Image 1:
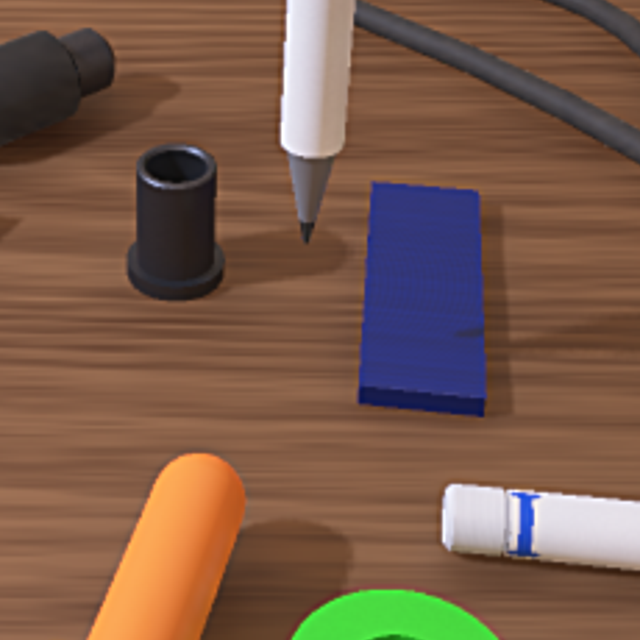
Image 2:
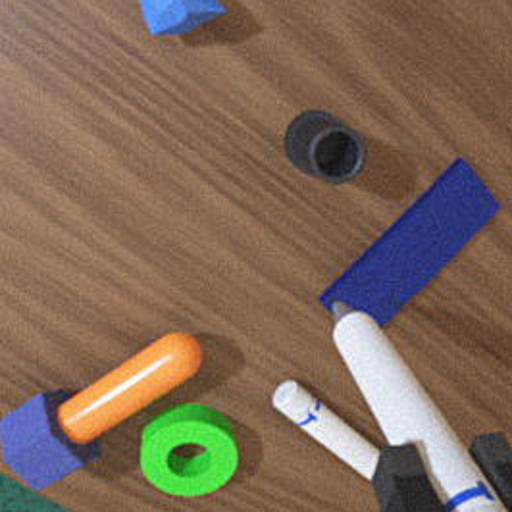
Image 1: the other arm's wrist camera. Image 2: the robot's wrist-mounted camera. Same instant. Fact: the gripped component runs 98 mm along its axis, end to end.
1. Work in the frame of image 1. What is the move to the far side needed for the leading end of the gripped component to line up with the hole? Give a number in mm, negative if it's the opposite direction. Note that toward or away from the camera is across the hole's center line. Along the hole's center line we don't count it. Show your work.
Image 1: leading end at (306, 241), hole at (176, 164)
Image 2: leading end at (333, 299), hole at (338, 155)
Let g be the gap along the axis, d the offset away from image 1's camera, and s the offset to the right in image 1
s ≈ 24.0 mm
In image 1 it looks -13.2 mm out along the axis: 0.83 g + 0.56 d - 0.03 s = -13.2
In image 2 it looks 33.4 mm across the axis (down is positive): -0.98 d + 0.18 s = 33.4
Solving: g = 5.0 mm, d = -29.7 mm
Answer: 29.7

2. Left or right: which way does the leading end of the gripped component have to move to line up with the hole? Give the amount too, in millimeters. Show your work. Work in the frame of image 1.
Leading end at (306, 241), hole at (176, 164)
Gap along the axis ≈ 4.6 mm
Pushed straight in, it lands at (304, 263)
Its miss has a component of 131.2 px right
Scale that way ≈ 5.46 px/mm
Offset = 131.2 / 5.46 = 24.0 mm
Answer: Left, 24.0 mm

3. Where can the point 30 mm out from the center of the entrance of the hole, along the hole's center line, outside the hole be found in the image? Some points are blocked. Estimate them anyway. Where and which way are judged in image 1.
(178, 27)

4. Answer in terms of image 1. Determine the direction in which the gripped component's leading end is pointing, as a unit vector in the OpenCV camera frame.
[0.01, 0.85, 0.53]

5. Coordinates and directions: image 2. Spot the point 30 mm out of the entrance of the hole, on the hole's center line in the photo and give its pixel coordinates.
(376, 178)

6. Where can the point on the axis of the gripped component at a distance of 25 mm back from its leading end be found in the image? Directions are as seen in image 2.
(360, 340)

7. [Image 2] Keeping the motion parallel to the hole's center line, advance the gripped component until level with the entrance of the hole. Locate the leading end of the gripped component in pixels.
(329, 292)

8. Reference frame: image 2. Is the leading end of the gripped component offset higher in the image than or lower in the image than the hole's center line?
Lower
